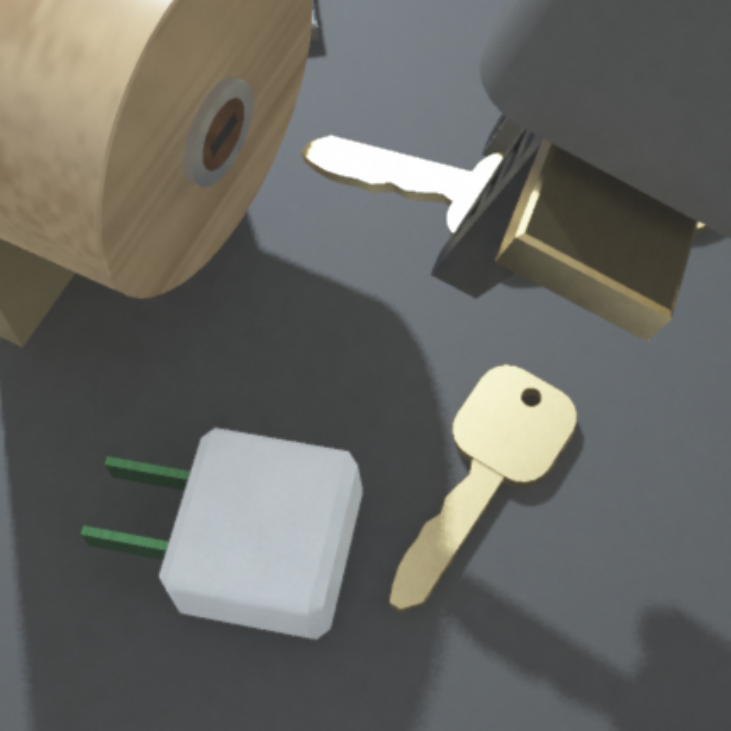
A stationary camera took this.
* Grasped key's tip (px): (306, 152)
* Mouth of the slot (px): (223, 134)
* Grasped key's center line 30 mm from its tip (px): (466, 195)
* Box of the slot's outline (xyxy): [209, 111, 237, 157]
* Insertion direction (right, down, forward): [-0.90, -0.35, 0.26]
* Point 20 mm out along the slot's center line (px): (326, 176)
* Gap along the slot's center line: 16.3 mm
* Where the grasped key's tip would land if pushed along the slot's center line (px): (221, 118)

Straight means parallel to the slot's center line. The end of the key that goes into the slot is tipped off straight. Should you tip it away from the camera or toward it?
toward

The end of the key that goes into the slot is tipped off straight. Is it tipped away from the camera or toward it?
away

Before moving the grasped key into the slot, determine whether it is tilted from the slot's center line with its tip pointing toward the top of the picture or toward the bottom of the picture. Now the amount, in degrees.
Down, 6 degrees

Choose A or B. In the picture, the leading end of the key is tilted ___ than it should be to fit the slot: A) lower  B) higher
A

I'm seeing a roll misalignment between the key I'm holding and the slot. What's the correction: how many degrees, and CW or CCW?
7° CCW

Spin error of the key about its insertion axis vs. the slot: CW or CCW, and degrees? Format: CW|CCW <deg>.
CW 7

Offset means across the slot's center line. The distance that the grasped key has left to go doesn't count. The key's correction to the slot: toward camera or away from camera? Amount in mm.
Away from camera, 3.5 mm.

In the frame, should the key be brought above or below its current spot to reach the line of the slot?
Below

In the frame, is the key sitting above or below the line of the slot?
Above
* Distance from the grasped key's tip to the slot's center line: 4.2 mm
